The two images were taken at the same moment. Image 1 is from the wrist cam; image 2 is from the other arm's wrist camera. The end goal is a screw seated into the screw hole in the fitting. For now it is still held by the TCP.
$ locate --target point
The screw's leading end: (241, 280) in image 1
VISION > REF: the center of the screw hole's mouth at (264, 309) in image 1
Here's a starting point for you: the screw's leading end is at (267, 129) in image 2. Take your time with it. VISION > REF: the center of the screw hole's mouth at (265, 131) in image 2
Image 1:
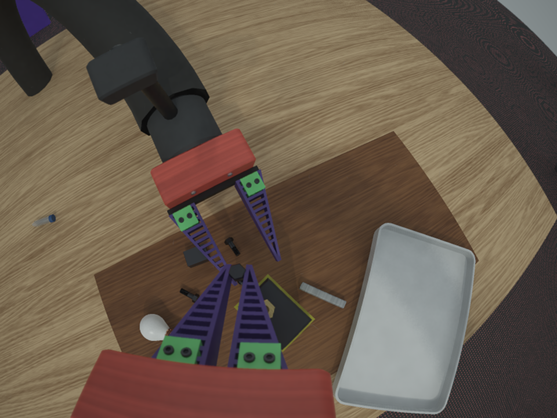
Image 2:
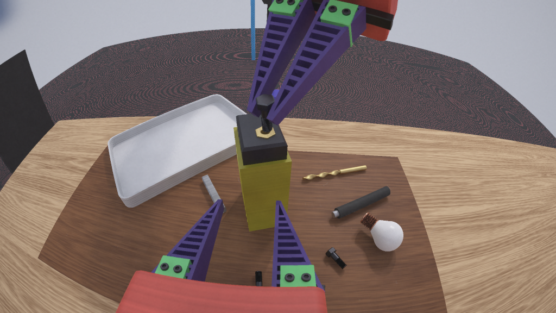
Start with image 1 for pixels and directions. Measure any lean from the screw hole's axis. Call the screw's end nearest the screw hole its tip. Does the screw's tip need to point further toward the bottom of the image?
No
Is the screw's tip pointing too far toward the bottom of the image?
Yes
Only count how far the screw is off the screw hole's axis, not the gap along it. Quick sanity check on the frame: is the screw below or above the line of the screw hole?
Above
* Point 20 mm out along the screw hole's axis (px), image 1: (264, 309)
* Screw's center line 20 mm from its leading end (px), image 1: (237, 272)
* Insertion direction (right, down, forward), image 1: [-0.04, 0.35, 0.94]
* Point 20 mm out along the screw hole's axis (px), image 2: (264, 106)
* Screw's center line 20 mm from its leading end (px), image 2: (265, 101)
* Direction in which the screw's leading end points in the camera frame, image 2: [0.01, 0.64, 0.77]
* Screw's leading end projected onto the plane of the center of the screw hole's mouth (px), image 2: (267, 153)
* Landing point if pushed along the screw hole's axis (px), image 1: (244, 283)
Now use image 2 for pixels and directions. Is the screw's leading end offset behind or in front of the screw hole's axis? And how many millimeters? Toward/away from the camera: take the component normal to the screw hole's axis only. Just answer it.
In front, 24.2 mm
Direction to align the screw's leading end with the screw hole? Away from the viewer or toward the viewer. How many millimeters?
Away, 24.2 mm
